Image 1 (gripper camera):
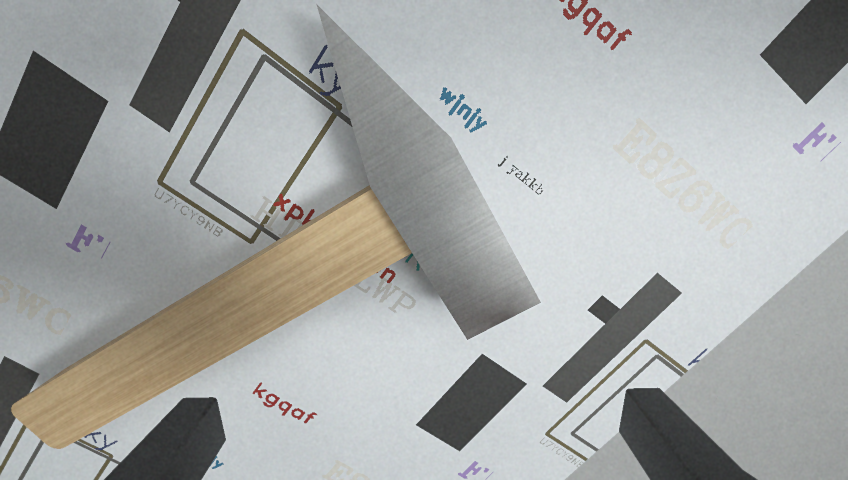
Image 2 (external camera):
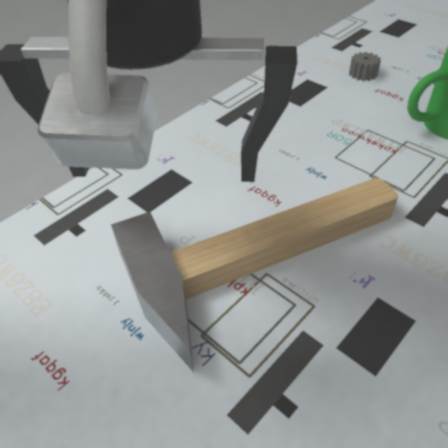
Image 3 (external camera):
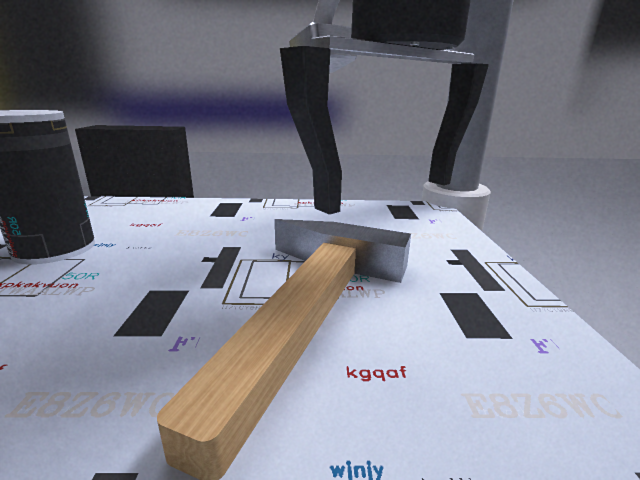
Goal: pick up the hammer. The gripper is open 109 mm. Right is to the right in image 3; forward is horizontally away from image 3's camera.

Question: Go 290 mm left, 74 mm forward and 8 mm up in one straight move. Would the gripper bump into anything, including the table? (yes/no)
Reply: yes
